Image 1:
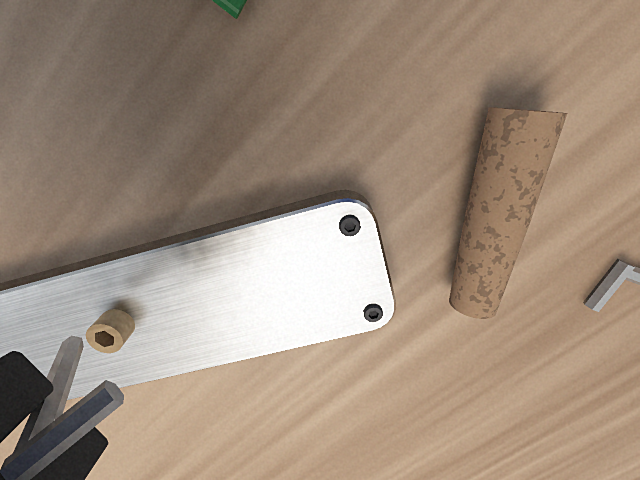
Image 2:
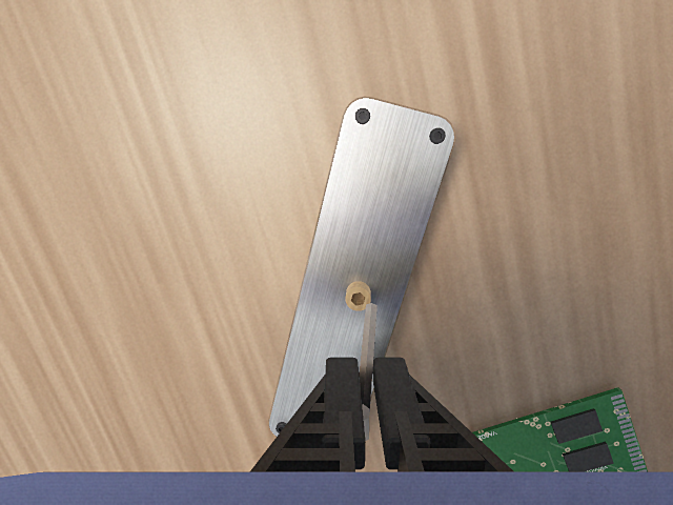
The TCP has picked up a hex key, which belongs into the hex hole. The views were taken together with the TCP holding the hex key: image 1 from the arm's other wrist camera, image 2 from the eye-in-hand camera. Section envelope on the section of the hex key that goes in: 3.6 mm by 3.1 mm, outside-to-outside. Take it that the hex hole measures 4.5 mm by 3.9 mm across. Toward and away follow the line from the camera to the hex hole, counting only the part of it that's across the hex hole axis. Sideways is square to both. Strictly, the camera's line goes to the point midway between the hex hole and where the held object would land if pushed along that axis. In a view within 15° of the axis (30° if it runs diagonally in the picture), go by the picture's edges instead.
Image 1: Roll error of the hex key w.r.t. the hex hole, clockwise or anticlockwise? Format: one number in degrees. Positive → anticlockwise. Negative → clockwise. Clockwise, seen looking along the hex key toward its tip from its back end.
14
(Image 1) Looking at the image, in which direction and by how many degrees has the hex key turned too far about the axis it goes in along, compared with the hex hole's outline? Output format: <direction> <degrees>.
counterclockwise 14
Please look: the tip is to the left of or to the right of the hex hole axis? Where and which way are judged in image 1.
Left
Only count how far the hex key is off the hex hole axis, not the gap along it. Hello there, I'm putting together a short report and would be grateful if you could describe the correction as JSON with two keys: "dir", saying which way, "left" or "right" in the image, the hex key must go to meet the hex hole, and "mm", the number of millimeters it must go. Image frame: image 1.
{"dir": "right", "mm": 3.8}
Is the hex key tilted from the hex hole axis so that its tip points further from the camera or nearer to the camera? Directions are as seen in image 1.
Further
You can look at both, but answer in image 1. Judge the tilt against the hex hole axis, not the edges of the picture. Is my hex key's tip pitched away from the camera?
Yes.
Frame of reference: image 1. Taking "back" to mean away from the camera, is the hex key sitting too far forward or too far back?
too far forward
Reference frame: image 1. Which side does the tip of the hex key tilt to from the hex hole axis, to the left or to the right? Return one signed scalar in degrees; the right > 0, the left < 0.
-11
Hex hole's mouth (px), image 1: [104, 339]
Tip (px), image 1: [73, 343]
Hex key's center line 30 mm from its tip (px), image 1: [31, 454]
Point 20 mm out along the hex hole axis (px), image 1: [32, 422]
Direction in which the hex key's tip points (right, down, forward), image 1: [-0.45, -0.17, 0.87]
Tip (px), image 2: [371, 306]
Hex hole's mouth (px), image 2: [358, 299]
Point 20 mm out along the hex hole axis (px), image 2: [356, 329]
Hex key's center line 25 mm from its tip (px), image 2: [364, 390]
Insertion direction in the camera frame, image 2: [0.08, -0.24, 0.97]
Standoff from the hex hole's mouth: 5.5 mm
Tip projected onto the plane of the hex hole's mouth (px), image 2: [371, 299]
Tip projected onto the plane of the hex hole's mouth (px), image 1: [90, 326]
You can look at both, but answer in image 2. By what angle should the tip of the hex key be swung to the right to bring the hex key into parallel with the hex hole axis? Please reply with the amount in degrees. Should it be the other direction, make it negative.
-4
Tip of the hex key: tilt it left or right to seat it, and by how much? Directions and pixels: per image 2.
Left by 4°
